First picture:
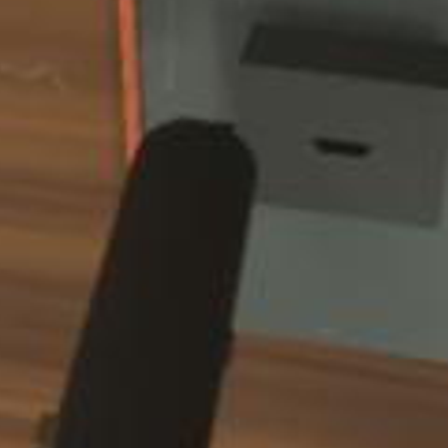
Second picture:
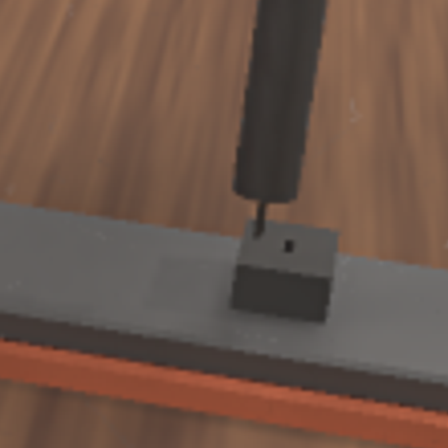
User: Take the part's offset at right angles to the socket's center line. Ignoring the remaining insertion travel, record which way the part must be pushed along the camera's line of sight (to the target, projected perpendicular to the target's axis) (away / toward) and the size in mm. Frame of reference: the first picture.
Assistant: Away, 2 mm

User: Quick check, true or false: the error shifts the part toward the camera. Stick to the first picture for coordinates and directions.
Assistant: True

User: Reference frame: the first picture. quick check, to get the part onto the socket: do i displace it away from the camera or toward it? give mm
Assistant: away from the camera, 2 mm

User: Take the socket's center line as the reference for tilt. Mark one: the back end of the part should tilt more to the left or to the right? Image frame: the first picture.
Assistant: left

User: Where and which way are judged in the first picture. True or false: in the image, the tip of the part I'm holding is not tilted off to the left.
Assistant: False

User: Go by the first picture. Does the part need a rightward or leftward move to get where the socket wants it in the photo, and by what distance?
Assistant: Rightward, 10 mm

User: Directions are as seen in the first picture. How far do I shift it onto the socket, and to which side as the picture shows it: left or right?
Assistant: 10 mm to the right
